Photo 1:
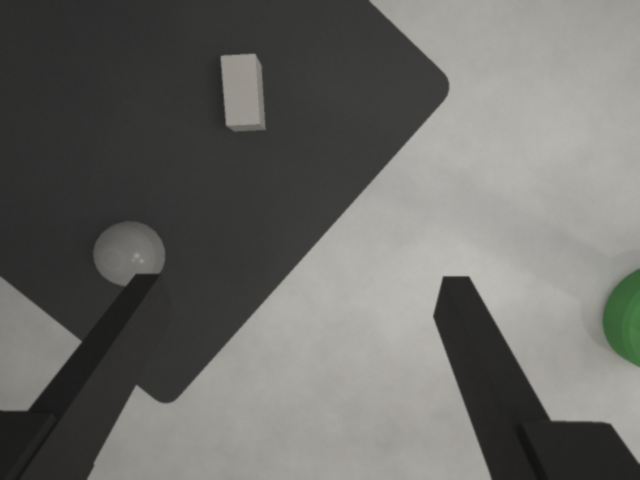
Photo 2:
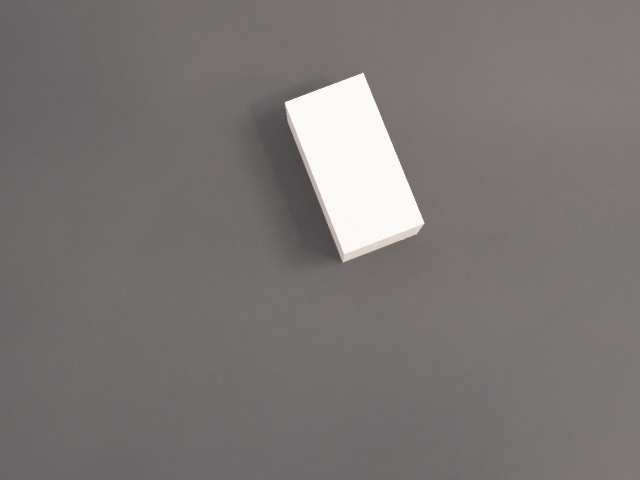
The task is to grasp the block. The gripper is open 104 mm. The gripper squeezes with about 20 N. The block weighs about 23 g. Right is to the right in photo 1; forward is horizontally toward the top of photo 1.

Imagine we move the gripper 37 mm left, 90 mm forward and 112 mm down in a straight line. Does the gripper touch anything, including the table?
No.
